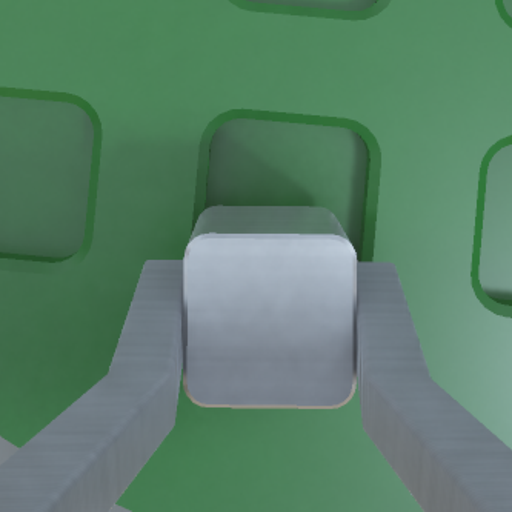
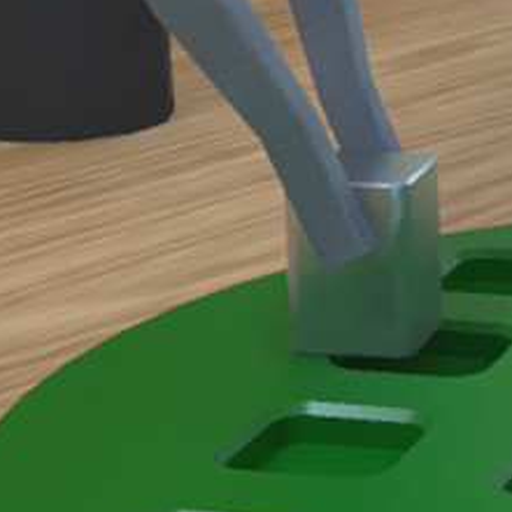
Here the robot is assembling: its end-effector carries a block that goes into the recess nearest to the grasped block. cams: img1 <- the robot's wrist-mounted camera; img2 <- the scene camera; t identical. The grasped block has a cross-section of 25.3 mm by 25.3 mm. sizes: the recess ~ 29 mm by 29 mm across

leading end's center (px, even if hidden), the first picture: (267, 276)
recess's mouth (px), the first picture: (285, 204)
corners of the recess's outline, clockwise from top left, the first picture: (212, 116), (374, 130), (359, 293), (197, 278)
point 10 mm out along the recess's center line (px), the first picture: (287, 211)
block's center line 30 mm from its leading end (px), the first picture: (269, 314)
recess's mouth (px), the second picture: (426, 345)
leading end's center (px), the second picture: (368, 336)
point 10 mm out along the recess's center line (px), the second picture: (425, 296)
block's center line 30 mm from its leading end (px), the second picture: (362, 190)
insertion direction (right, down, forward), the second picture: [0.01, 0.98, 0.21]
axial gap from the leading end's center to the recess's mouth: 0.1 mm
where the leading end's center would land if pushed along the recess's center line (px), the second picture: (368, 337)
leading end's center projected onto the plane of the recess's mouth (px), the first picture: (267, 276)
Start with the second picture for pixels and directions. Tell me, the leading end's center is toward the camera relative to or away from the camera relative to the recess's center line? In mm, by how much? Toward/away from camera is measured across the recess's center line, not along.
away, 6.9 mm
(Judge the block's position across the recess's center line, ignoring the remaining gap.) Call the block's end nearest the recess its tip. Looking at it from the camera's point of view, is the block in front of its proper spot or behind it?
behind
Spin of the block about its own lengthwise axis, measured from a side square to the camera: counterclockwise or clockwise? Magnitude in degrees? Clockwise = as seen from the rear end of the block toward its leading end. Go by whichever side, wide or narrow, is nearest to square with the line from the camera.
clockwise, 18°
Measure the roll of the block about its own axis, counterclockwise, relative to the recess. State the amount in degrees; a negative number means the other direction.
5
